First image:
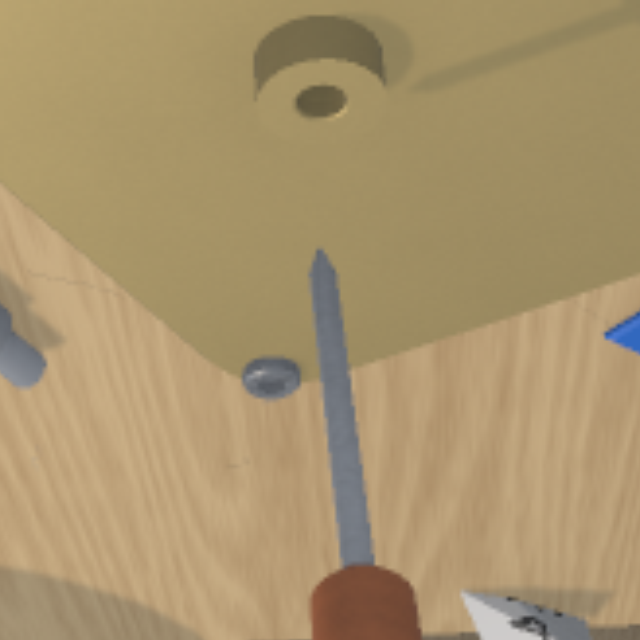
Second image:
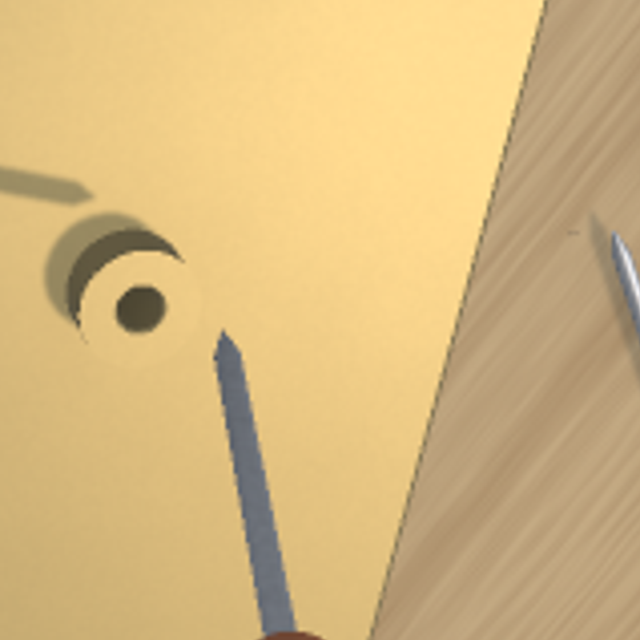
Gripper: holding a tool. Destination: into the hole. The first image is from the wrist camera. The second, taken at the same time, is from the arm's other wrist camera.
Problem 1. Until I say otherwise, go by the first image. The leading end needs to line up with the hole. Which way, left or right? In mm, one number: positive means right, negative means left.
1.2

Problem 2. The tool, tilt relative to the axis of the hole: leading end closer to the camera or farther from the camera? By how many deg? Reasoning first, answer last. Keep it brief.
If it were straight, the tool would be seen about 54° from end-on
It's seen about 39° from end-on
Its back end leans 54 - 39 = 15° closer to the camera, so its leading end points farther from the camera
=> 15° farther

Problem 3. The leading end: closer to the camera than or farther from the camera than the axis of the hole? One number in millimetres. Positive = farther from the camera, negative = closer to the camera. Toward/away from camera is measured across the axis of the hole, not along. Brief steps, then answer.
The first image: leading end at (319, 248), hole at (321, 103)
The second image: leading end at (222, 332), hole at (140, 309)
Let g be the gap along the axis, d the offset away from the first image's camera, and s the offset to the right in the first image
s ≈ -1.2 mm
In the first image it looks 11.7 mm out along the axis: 0.76 g + 0.65 d = 11.7
In the second image it looks 4.6 mm across the axis (right is positive): 0.93 d - 0.37 s = 4.6
Solving: g = 11.6 mm, d = 4.5 mm
=> 4.5
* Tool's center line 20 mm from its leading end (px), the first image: (341, 428)
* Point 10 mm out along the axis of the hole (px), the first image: (330, 198)
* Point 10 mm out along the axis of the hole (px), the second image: (172, 360)
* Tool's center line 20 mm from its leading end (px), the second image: (255, 504)
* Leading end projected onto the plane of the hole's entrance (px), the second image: (182, 275)
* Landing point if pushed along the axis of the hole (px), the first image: (310, 138)

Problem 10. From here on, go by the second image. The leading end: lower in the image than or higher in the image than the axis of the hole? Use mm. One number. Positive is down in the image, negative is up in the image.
-2.8

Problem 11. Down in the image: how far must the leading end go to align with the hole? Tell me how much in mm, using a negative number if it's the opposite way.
2.8

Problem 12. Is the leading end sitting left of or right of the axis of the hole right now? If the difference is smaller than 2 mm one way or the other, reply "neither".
Right

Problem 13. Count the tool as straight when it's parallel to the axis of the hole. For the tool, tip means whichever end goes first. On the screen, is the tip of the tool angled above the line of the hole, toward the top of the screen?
Yes

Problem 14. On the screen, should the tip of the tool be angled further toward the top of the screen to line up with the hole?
No
